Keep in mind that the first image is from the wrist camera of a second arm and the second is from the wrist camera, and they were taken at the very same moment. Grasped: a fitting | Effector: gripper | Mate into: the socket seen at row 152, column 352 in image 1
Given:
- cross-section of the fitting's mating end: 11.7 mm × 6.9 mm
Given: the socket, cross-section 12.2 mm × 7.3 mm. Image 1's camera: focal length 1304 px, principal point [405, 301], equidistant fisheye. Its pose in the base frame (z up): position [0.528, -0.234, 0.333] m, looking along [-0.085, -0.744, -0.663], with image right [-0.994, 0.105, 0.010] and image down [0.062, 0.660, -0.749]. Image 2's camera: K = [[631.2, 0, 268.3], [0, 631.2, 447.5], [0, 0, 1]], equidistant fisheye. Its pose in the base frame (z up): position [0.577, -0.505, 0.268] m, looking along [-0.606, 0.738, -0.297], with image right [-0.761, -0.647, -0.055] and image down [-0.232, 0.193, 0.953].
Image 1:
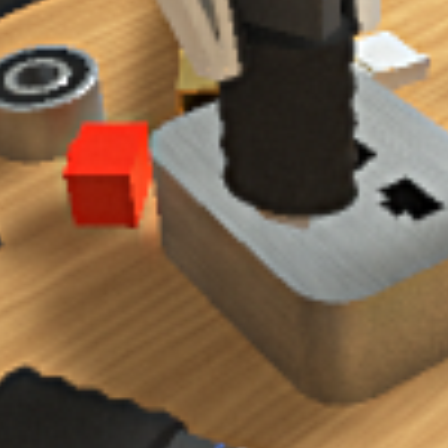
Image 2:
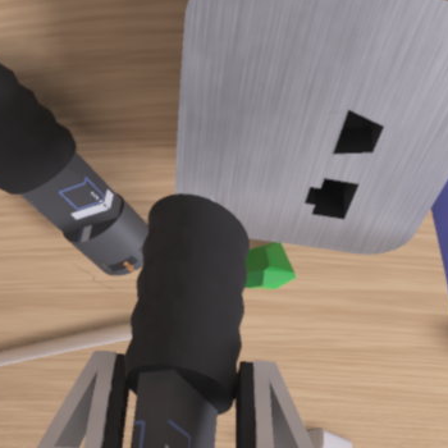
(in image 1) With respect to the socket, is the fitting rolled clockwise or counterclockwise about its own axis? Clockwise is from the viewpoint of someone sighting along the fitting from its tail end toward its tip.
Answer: counterclockwise

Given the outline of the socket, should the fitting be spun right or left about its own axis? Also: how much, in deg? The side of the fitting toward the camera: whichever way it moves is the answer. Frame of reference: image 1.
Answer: left, 26 deg

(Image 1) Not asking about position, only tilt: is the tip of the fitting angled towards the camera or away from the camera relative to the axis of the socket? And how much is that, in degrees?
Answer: 0 deg

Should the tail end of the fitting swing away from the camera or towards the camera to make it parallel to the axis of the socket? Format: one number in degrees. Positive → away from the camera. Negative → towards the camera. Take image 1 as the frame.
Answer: 0

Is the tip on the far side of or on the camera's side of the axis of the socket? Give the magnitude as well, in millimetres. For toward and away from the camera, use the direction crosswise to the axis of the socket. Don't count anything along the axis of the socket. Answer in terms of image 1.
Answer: camera's side, 29.8 mm

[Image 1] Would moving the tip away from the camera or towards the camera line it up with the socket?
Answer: away
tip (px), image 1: [291, 216]
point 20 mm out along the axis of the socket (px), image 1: [350, 67]
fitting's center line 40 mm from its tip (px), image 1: [282, 21]
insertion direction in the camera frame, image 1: [-0.01, 0.75, 0.66]
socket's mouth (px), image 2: [359, 136]
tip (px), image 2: [203, 205]
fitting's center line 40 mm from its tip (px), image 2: [181, 393]
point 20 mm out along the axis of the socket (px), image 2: [362, 219]
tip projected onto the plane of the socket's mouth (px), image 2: [207, 178]
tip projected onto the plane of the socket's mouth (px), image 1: [293, 248]
